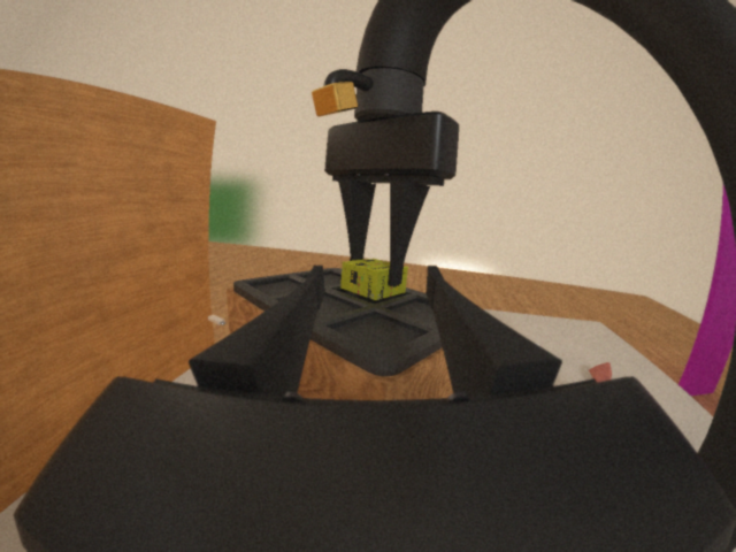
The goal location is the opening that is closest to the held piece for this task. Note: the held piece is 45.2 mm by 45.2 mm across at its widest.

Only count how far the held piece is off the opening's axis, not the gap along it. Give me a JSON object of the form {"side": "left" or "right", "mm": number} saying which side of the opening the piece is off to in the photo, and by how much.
{"side": "right", "mm": 2}

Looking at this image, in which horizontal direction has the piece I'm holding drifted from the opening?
To the right.
